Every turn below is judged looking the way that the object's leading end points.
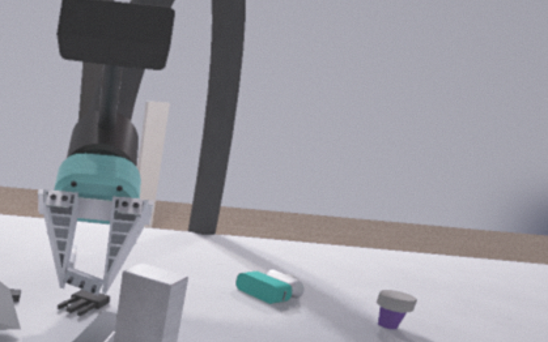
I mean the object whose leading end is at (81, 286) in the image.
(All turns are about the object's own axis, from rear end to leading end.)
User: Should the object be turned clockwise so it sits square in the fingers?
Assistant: yes

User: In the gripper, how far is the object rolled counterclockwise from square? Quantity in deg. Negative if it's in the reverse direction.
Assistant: 14
